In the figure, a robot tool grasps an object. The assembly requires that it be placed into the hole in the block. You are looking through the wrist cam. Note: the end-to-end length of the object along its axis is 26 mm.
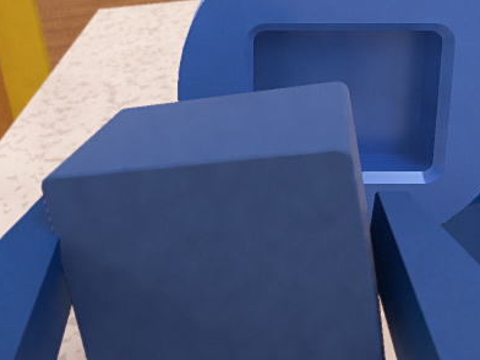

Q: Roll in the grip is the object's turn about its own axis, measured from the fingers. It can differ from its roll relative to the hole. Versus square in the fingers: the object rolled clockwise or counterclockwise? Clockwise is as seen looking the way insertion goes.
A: Counterclockwise
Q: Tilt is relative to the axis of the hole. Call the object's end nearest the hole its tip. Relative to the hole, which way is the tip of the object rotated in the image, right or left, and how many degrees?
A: Right, 11 degrees
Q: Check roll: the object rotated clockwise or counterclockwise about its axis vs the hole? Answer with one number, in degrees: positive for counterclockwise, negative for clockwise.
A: +11
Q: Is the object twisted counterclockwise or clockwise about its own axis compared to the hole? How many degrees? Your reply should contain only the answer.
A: 11° counterclockwise
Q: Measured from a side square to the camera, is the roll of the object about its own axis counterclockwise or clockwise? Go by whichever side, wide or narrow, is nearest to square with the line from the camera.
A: Counterclockwise
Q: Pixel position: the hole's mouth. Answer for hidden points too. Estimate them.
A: (347, 106)
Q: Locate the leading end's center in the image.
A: (243, 182)
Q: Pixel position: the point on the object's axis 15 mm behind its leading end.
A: (226, 230)
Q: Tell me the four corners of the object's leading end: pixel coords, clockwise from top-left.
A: (116, 108), (347, 79), (375, 258), (154, 270)
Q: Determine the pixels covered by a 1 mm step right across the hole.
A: 4.6
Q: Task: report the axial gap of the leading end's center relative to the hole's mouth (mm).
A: 28.6
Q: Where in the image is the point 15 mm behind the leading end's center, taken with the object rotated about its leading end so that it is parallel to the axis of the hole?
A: (246, 231)
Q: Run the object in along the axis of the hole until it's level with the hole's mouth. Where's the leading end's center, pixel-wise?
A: (239, 121)
